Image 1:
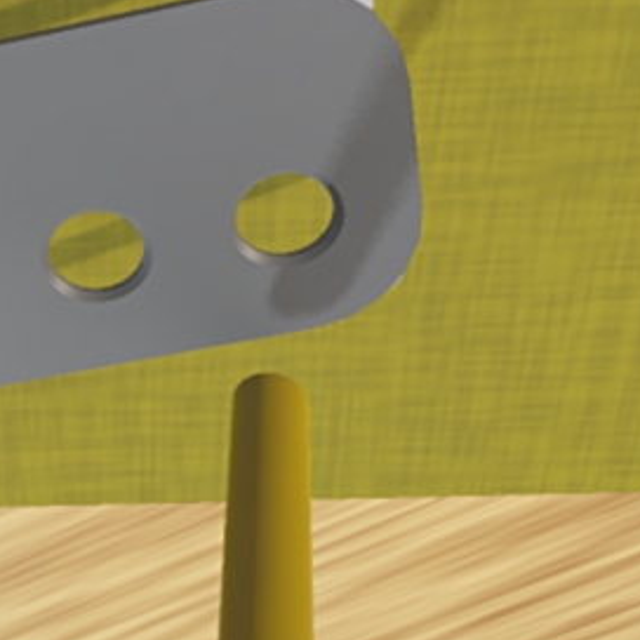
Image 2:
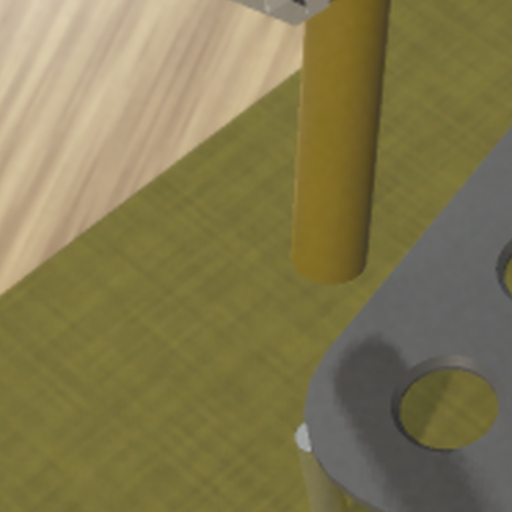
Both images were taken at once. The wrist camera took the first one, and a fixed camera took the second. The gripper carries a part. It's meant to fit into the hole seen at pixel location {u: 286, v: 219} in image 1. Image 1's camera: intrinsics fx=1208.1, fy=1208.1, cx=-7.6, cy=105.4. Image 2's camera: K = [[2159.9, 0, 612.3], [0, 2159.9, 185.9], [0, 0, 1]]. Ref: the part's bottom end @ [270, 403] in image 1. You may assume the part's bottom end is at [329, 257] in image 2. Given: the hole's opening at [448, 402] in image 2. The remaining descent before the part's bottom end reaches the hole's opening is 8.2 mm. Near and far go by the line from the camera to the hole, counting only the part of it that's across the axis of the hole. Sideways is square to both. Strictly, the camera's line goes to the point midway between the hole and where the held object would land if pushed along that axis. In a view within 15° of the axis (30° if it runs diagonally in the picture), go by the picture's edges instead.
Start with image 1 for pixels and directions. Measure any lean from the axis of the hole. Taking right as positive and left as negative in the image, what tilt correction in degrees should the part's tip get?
-10.6°
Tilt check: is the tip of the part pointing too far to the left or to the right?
right
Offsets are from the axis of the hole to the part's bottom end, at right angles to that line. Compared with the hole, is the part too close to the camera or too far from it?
Too far
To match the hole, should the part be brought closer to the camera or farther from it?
Closer
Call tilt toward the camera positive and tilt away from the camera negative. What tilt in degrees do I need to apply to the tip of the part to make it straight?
+4.3°
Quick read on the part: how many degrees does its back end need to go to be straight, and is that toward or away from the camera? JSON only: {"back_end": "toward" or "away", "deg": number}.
{"back_end": "away", "deg": 4.3}
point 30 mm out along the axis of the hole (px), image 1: [341, 363]
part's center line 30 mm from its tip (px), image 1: [267, 573]
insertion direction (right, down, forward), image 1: [0.02, -0.44, 0.90]
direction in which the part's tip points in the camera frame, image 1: [0.21, -0.43, 0.88]
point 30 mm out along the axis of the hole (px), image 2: [433, 264]
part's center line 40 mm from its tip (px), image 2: [346, 22]
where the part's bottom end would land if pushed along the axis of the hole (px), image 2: [335, 293]
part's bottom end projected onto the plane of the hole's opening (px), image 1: [258, 364]
